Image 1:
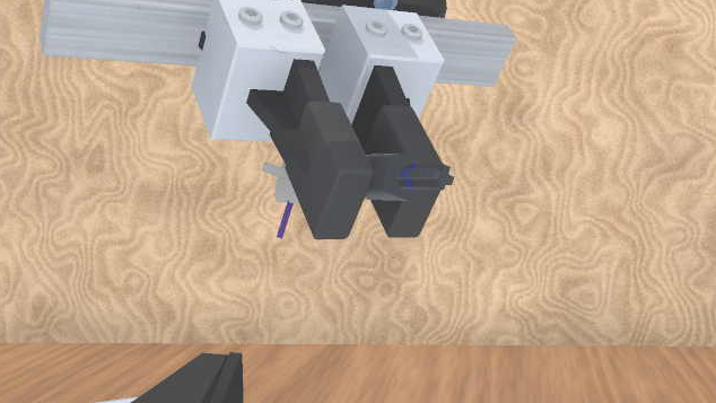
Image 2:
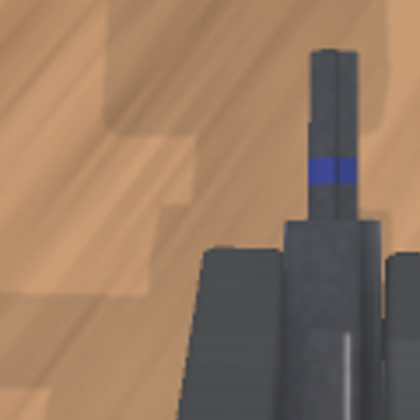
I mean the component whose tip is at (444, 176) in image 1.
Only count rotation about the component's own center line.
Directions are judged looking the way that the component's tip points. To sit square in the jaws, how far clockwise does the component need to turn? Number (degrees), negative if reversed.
19
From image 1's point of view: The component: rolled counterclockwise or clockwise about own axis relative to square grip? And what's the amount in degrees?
19° clockwise
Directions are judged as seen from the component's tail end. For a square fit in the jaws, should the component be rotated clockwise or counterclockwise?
clockwise
